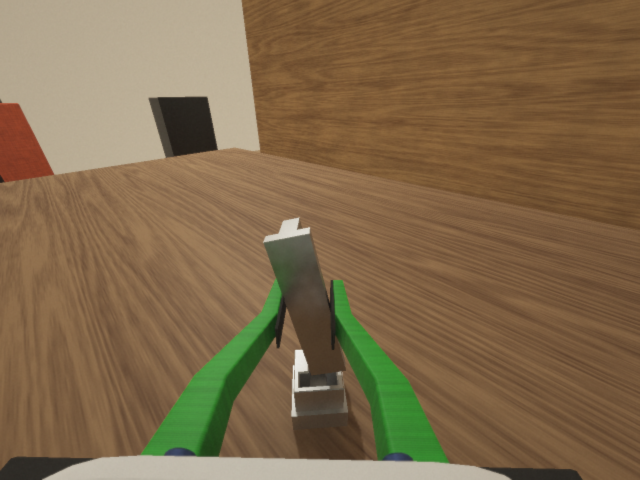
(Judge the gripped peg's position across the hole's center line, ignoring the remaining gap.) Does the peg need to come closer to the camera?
No.
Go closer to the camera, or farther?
Farther.
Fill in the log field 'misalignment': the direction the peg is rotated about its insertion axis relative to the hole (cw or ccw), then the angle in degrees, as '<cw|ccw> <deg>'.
cw 4
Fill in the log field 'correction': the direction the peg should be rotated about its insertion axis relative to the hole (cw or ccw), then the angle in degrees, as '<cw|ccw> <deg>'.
ccw 4
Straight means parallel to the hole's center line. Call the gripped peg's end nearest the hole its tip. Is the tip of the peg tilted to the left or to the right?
The tip is tilted to the right.
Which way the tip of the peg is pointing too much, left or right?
It points too much to the right.
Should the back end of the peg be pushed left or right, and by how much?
Right, 11°
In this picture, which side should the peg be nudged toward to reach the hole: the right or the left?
It should be nudged toward the left.
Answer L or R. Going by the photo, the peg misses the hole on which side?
R
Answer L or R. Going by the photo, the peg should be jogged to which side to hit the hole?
L
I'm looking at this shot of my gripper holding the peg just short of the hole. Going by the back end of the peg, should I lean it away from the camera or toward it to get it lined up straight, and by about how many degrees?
Toward the camera, 2°
